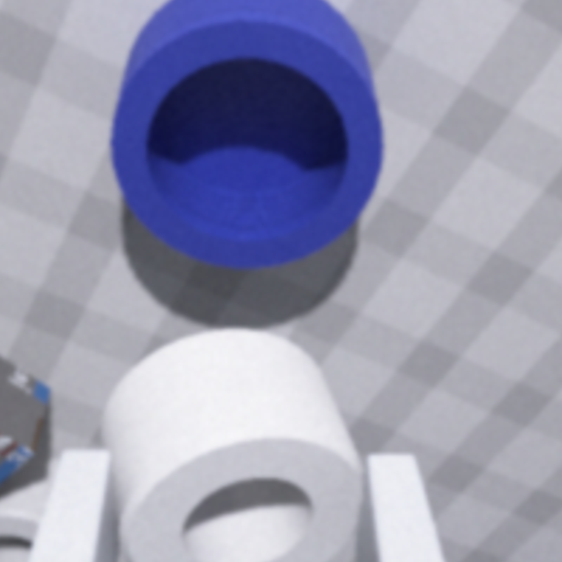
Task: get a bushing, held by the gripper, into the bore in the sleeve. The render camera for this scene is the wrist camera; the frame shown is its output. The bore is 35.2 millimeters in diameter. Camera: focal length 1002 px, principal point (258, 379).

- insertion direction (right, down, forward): [0.00, -0.65, 0.76]
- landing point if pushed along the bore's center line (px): (224, 241)
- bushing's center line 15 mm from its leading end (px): (239, 495)
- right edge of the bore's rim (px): (347, 158)
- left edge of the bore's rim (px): (146, 151)

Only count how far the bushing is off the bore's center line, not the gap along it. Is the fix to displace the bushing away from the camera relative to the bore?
No

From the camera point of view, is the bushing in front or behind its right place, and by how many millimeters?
Behind, 18 mm

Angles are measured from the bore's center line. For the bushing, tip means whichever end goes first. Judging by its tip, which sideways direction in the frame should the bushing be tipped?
Right

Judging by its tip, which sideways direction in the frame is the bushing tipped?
Left
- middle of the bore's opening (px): (247, 155)
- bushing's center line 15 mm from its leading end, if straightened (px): (213, 497)
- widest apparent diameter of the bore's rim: 202 px
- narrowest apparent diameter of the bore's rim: 182 px
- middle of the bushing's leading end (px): (216, 421)
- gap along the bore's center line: 49 mm
